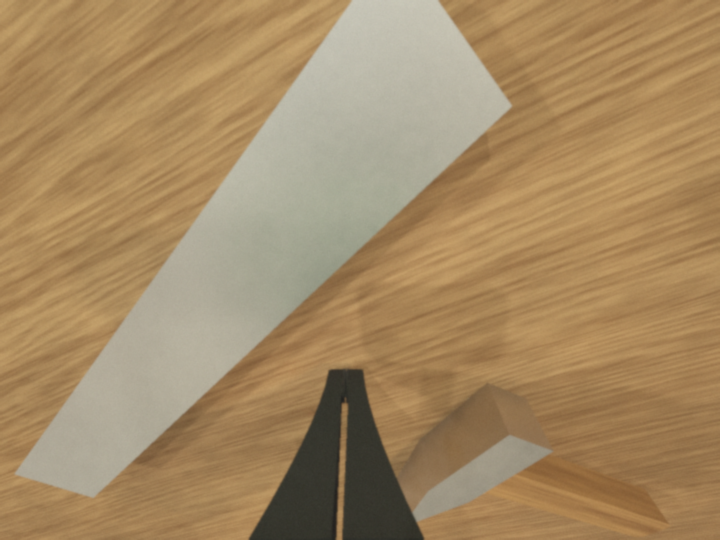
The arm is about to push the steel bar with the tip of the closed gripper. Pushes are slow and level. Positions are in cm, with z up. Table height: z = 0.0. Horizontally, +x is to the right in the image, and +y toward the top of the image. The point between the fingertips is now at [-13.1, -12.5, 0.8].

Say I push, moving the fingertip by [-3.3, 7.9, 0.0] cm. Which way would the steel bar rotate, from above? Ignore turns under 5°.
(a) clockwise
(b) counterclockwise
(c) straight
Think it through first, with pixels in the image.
The push goes from [346, 372] to [237, 206].
In the image, it goes mostly up.
The center of mass is at [180, 341]. Projected to the push's height, it's at [183, 337].
The push's line passes right of the center of mass.
Pushing up, right of the center of mass, turns it counterclockwise.
Answer: b
